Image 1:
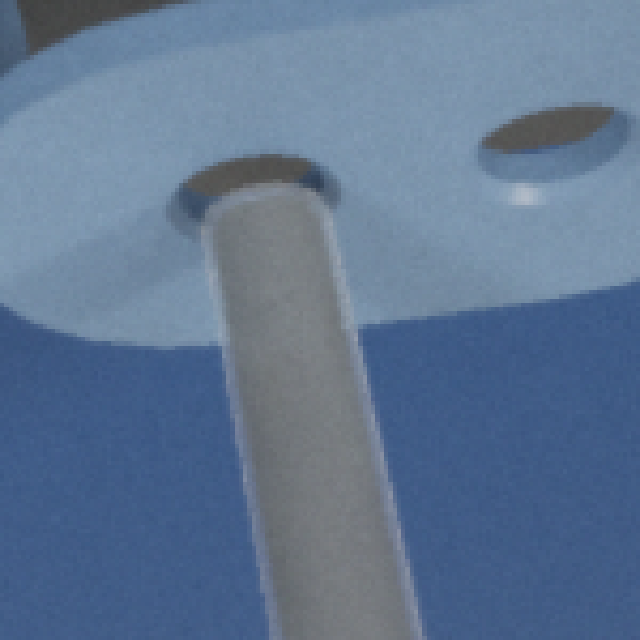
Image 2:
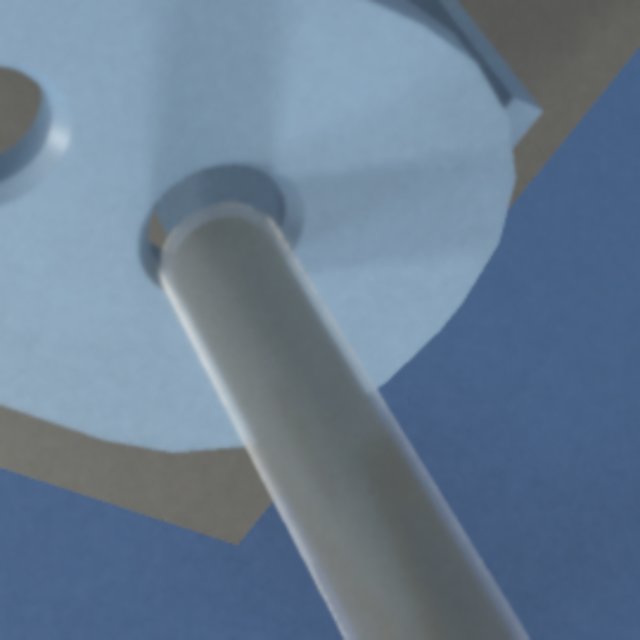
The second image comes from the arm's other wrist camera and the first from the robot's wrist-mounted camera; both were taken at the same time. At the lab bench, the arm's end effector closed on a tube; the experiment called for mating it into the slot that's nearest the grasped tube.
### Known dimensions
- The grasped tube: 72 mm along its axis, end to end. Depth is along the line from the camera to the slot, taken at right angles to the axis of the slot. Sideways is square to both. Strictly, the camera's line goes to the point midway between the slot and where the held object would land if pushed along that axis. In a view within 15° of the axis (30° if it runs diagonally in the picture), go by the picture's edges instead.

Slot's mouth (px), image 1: (253, 202)
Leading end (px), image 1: (263, 212)
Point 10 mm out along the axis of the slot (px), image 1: (276, 324)
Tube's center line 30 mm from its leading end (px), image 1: (344, 627)
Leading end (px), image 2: (216, 249)
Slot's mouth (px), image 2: (221, 231)
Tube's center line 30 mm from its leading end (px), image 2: (393, 565)
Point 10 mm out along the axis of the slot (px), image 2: (270, 326)
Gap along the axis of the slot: 1 mm
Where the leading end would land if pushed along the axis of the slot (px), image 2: (210, 237)
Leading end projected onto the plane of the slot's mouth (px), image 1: (259, 196)

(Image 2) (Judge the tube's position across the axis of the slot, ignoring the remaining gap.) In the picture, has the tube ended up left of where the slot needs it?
Yes

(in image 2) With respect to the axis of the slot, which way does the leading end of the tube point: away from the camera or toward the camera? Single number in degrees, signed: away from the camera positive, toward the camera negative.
+1.3

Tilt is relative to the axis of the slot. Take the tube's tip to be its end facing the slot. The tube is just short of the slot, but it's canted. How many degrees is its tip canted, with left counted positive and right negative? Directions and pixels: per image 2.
+1.7°

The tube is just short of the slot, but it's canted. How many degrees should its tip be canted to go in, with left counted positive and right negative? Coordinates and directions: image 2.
-1.7°

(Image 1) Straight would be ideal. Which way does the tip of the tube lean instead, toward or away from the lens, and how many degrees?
Toward the lens, 2.2°
